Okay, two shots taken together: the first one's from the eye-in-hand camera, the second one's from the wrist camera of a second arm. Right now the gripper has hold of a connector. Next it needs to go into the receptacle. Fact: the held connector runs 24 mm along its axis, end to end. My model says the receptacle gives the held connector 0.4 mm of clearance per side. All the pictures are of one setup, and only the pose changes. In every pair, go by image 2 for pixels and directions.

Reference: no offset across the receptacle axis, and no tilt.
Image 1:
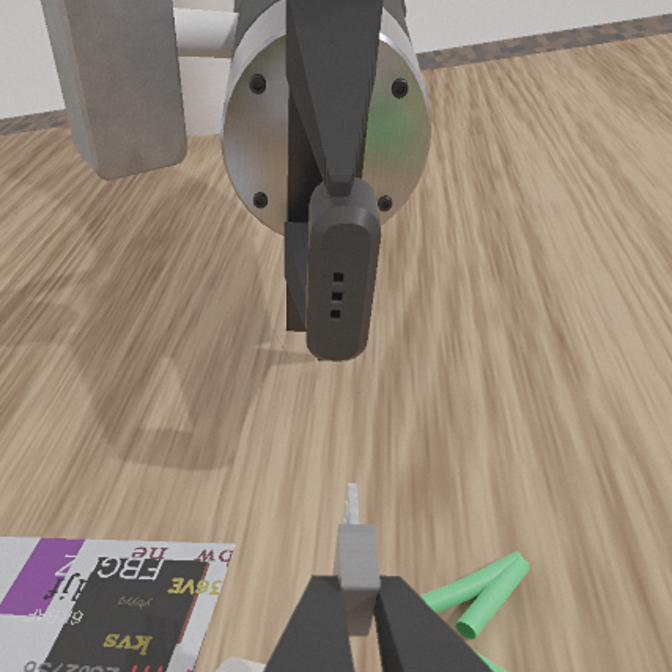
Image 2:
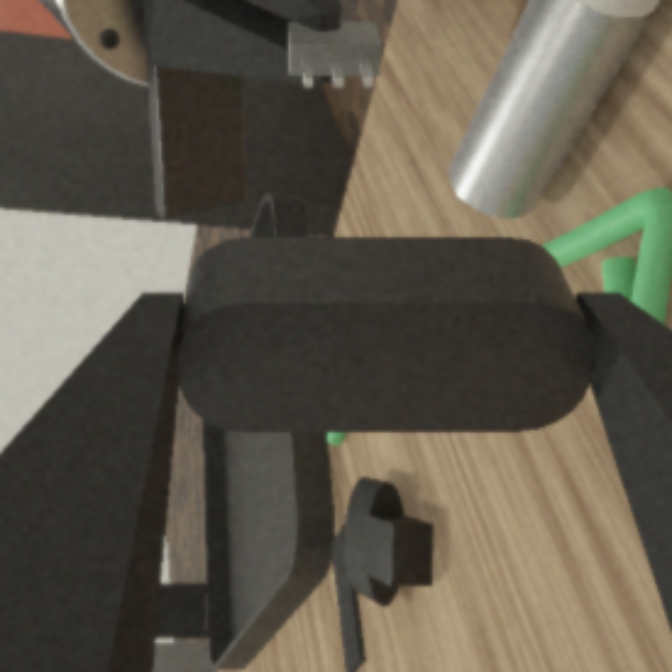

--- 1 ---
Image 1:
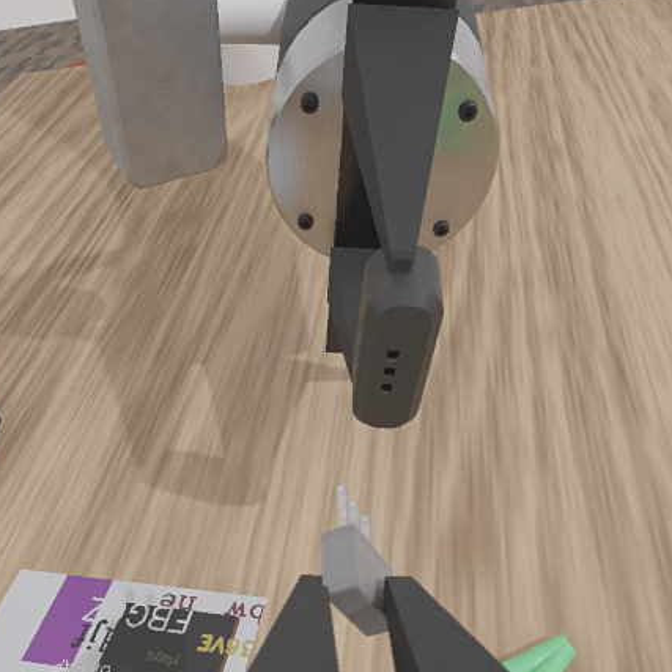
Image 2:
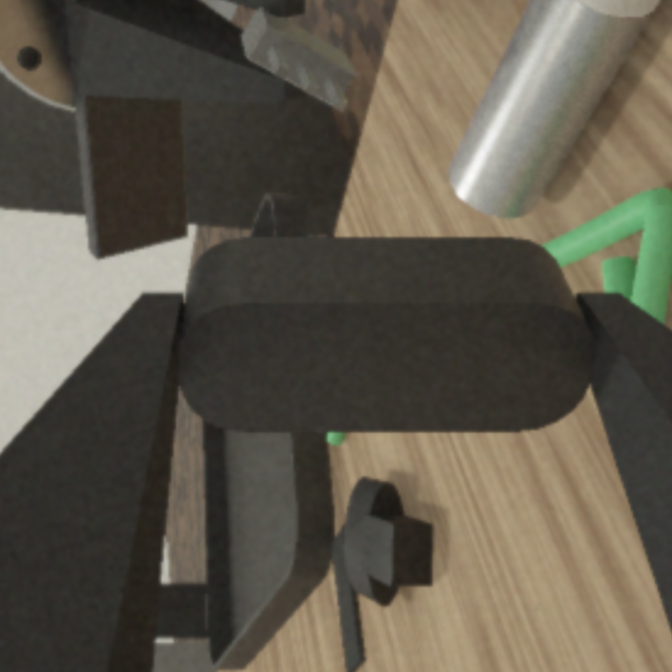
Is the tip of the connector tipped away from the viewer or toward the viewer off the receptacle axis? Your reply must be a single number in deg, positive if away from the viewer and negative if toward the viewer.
-1.8
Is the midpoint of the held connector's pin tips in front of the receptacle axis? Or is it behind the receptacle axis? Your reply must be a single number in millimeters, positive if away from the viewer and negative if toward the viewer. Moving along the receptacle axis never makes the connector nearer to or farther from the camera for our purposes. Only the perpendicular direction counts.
-9.0
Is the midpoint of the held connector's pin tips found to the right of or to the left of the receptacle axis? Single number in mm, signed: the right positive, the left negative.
-4.3
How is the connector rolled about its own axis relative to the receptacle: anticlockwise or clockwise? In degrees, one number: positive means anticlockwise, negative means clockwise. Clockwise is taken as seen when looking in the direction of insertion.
+31.1
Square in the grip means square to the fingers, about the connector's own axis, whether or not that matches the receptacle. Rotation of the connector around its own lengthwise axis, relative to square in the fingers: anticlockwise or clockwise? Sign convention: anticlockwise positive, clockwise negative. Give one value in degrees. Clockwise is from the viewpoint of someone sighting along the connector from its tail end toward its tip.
+31.1
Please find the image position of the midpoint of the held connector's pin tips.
(311, 89)
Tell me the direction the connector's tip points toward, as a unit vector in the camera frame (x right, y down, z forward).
[0.09, 0.47, -0.88]
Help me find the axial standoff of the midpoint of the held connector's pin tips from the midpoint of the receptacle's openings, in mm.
39.4 mm

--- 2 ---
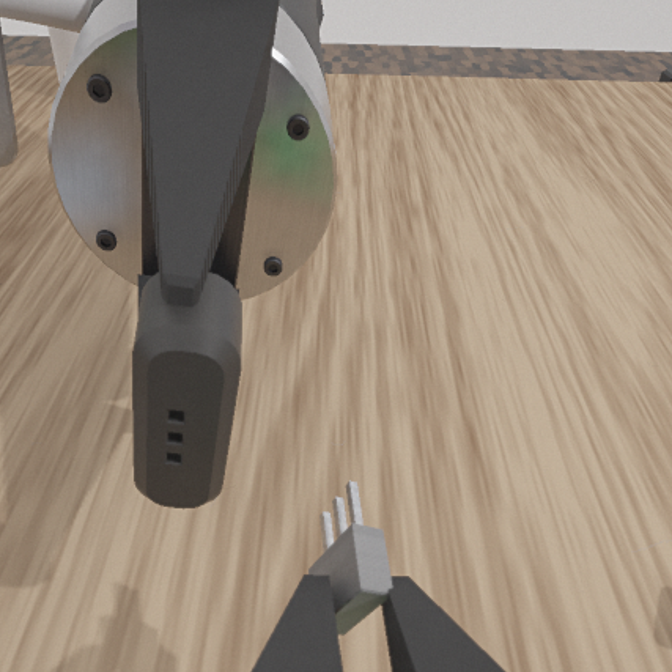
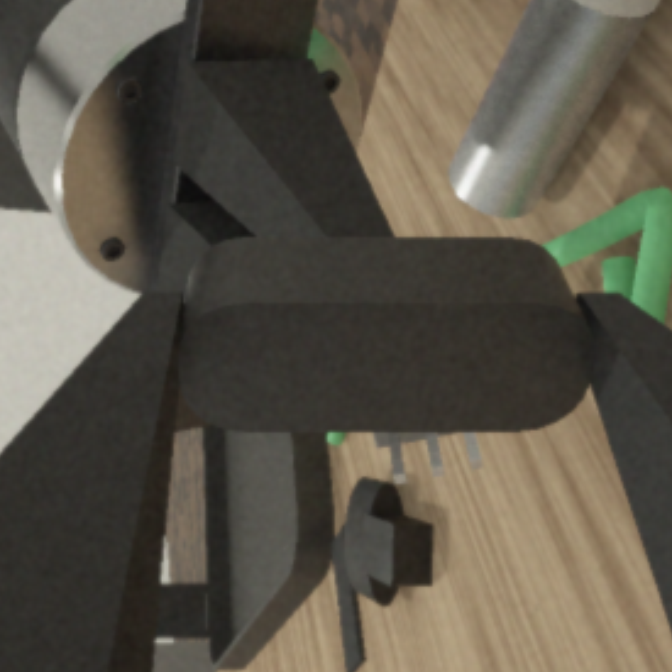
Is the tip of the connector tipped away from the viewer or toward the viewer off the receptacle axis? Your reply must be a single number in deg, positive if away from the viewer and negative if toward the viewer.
-2.7
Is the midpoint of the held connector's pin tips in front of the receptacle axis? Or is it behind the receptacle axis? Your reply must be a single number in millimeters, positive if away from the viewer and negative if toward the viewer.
+31.7
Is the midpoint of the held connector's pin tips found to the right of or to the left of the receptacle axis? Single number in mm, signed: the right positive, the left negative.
+3.7
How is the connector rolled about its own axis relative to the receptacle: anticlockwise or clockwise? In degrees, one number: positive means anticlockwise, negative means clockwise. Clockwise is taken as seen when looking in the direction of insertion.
-14.8
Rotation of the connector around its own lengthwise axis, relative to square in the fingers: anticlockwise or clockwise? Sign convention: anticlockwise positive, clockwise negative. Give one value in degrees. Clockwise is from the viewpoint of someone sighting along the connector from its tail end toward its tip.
-24.5
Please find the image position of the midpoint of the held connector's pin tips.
(437, 471)
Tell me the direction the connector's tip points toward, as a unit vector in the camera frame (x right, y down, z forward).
[-0.03, 0.47, -0.88]
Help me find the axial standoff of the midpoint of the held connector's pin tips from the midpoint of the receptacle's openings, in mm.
1.2 mm

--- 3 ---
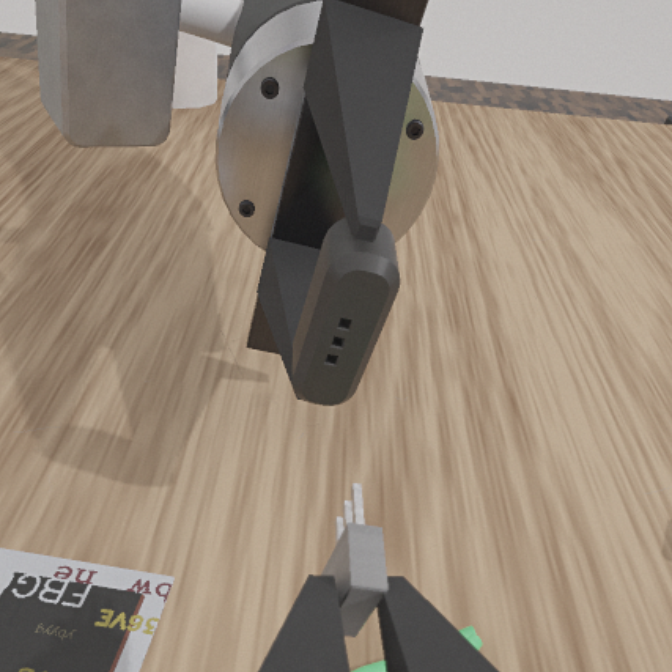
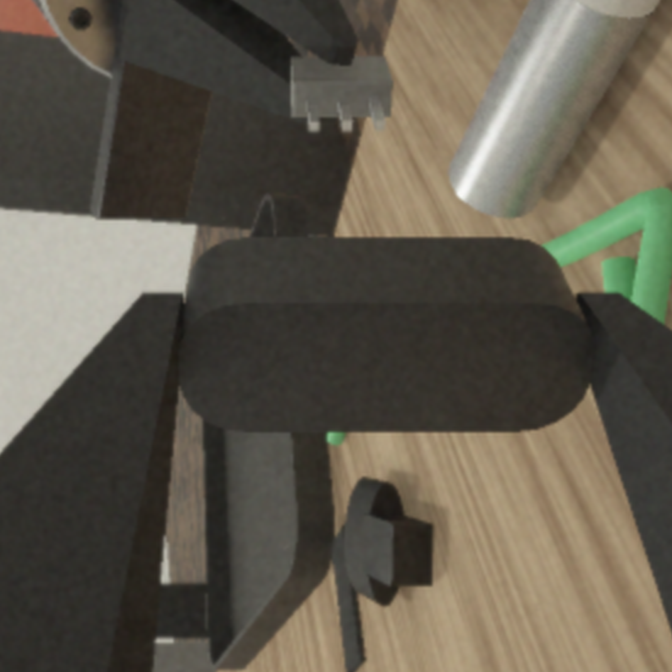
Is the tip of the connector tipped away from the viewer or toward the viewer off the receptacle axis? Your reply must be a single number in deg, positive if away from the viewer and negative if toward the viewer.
+0.1
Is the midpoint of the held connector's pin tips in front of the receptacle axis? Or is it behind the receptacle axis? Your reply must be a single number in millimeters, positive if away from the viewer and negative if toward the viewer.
+0.3
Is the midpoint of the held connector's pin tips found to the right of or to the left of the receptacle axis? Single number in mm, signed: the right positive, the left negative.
+0.3
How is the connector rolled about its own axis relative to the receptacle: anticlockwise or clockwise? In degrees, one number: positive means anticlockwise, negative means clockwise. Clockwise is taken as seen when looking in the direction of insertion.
0.0
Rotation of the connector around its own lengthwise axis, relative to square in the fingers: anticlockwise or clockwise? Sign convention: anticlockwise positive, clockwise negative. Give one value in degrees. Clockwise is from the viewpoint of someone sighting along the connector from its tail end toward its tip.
-12.8
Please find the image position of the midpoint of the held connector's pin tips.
(347, 126)
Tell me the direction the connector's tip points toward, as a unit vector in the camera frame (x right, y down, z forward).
[0.01, 0.51, -0.86]
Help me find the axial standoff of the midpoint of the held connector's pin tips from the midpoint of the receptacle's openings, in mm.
46.0 mm

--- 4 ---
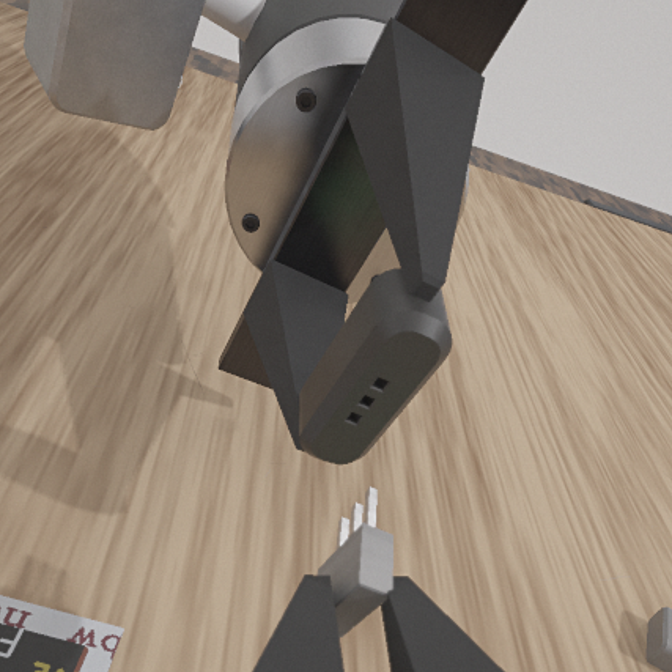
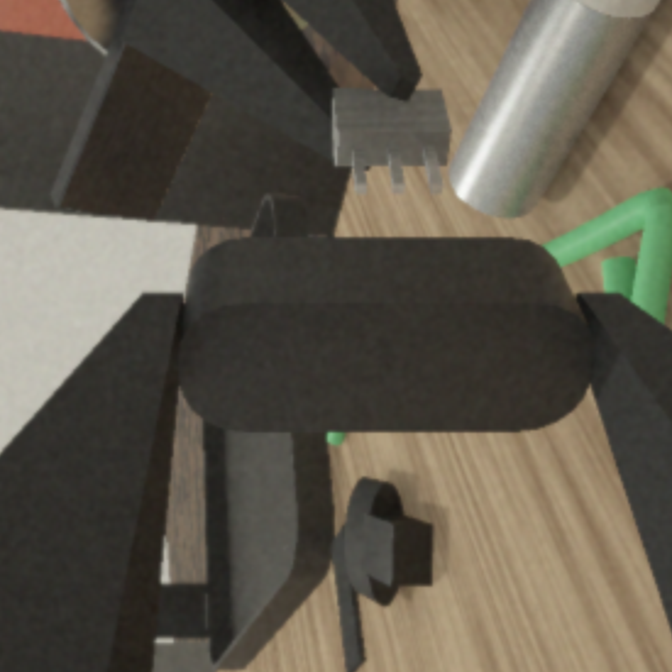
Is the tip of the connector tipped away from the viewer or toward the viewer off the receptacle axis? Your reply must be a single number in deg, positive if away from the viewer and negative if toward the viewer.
+6.0
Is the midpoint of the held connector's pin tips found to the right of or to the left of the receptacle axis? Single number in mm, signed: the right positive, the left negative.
+5.6
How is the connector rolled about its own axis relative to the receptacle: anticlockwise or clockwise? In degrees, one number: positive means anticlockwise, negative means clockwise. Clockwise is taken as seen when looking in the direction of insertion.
+0.1
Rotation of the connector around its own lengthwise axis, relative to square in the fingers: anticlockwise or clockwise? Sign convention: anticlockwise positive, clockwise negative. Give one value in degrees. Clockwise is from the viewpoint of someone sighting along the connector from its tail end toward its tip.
-25.0
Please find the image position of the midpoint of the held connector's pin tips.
(399, 189)
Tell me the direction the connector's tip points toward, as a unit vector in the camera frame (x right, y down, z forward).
[-0.01, 0.60, -0.80]
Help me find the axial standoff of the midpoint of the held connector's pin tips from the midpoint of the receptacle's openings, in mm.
22.8 mm
